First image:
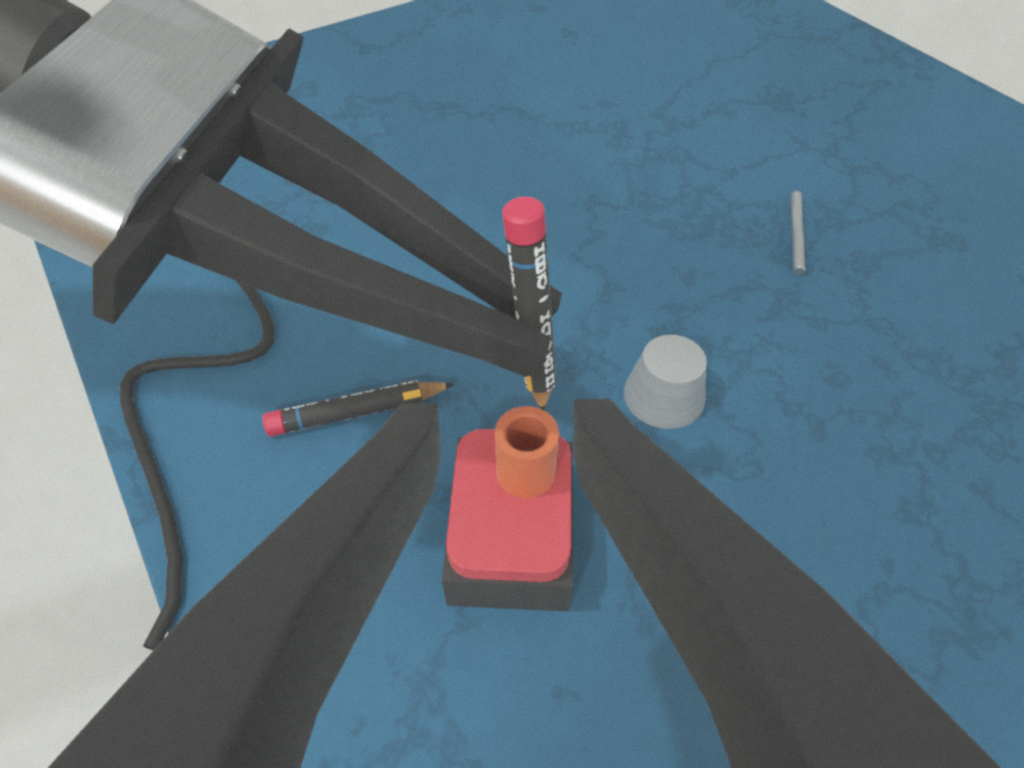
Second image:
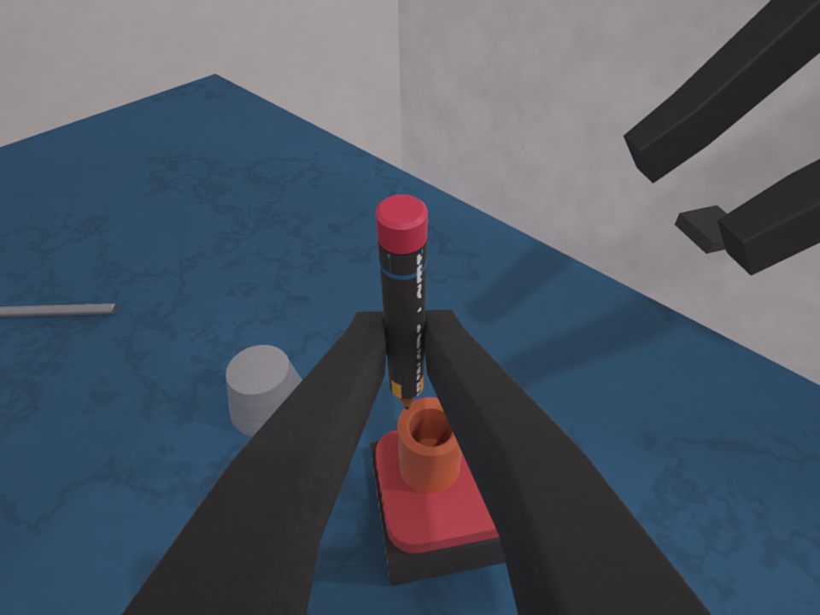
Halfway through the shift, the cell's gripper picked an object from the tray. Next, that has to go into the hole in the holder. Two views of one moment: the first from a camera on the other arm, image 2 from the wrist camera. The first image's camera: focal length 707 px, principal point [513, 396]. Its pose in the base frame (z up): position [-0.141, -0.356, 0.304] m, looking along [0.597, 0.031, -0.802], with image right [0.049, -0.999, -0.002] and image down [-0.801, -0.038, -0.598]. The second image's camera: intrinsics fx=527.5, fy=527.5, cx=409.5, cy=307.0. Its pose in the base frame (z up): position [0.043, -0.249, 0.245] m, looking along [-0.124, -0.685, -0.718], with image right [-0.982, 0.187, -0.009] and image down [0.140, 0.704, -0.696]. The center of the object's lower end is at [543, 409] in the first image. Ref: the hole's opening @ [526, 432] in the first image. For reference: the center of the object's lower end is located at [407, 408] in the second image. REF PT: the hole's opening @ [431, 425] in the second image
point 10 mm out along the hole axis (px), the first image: [527, 417]
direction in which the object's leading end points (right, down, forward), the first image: [0.09, 0.61, 0.78]
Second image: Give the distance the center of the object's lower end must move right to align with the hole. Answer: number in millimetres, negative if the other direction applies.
9
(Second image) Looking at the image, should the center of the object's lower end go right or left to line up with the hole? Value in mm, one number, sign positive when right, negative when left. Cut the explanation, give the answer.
9
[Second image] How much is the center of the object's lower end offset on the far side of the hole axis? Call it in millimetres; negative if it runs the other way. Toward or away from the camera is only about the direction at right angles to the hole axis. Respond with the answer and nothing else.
4
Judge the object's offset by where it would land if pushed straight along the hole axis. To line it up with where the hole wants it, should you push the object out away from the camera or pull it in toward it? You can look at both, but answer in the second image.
Pull in
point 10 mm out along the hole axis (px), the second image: [431, 410]
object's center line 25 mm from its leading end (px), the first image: [539, 369]
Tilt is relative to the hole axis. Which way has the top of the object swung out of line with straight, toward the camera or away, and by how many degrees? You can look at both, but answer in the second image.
Toward the camera, 5°
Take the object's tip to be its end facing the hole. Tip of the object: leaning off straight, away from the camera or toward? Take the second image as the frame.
Away
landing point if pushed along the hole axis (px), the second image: [407, 415]
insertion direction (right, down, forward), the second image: [0.01, 0.70, 0.72]
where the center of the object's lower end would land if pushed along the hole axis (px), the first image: [542, 416]
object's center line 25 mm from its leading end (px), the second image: [406, 373]
